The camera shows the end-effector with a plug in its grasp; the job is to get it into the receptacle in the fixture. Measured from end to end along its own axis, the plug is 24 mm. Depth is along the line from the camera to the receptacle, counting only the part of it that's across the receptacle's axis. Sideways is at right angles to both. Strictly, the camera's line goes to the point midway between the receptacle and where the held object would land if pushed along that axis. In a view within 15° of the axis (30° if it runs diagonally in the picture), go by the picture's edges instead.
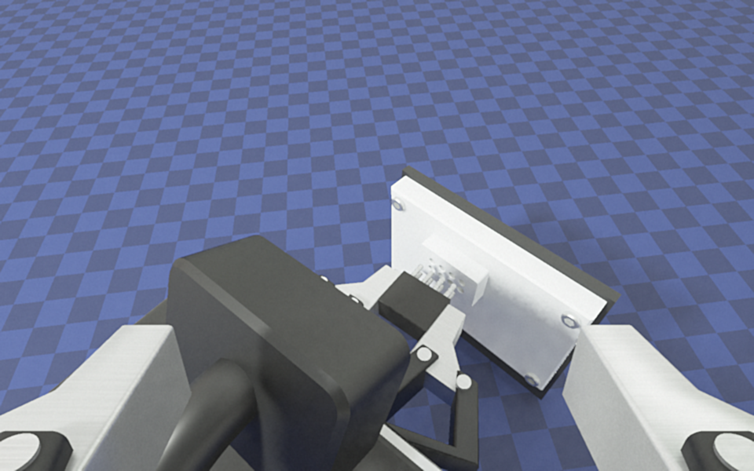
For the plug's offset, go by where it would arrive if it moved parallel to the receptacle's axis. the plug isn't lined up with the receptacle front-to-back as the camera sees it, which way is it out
forward, toward the camera
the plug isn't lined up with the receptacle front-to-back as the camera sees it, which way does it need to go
back, away from the camera
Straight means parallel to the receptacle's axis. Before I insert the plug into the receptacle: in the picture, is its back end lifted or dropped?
Dropped
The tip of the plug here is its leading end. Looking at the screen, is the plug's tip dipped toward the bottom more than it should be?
No
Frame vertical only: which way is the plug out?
Toward the top
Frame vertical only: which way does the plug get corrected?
Toward the bottom
